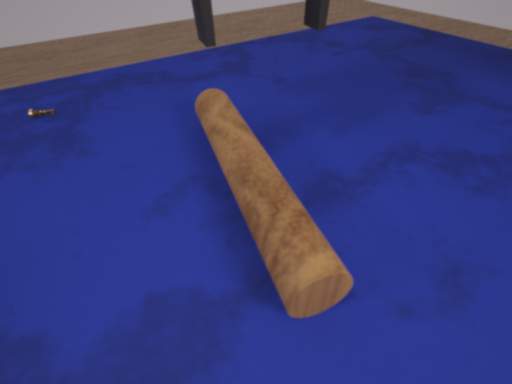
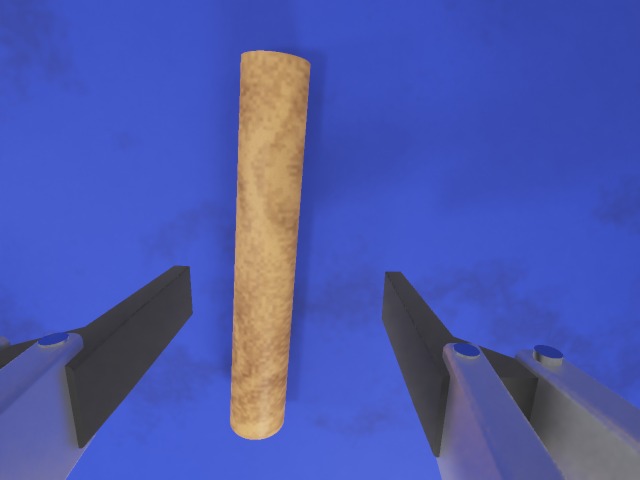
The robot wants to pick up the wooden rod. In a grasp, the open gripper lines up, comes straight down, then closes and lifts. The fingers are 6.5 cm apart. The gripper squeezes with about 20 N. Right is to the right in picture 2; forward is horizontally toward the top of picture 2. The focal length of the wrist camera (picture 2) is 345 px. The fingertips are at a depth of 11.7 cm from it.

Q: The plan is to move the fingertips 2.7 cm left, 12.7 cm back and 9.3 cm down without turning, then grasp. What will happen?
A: It's held firmly, and lifts cleanly.

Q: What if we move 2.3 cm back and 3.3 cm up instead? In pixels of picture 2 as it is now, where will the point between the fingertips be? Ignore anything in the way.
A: [277, 422]

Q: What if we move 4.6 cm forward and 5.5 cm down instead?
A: [296, 154]

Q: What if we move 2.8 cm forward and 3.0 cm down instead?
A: [292, 199]

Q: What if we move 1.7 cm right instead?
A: [337, 293]

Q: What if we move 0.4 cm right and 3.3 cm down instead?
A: [302, 263]

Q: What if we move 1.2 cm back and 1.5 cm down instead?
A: [291, 305]

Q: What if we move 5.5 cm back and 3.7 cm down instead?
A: [297, 369]

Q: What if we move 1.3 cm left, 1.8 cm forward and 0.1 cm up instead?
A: [244, 242]
